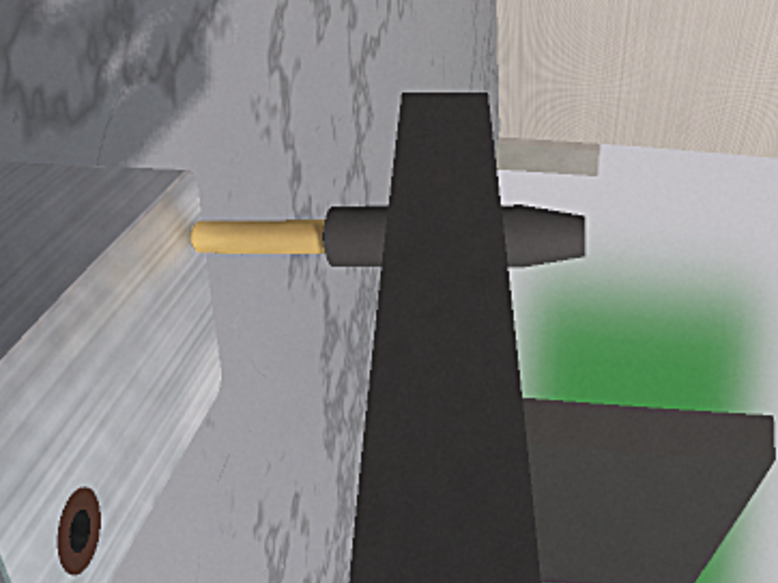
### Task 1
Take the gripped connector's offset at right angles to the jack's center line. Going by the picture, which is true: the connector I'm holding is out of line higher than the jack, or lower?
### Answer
higher
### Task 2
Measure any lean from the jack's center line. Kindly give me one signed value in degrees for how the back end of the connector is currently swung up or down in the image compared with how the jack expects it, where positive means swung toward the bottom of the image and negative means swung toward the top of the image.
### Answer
-3°
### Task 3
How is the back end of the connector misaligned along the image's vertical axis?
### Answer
Tilted up
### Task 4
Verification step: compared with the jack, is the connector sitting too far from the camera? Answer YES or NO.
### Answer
YES
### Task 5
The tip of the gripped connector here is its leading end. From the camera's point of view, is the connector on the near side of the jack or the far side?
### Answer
The far side.
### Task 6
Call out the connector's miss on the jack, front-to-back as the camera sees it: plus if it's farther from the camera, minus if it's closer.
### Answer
+21.5 mm
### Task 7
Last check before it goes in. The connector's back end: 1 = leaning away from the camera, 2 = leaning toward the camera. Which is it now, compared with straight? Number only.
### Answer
2
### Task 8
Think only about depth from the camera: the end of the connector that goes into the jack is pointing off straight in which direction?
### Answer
Away from the camera
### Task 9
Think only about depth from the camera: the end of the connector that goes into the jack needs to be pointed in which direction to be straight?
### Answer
Toward the camera
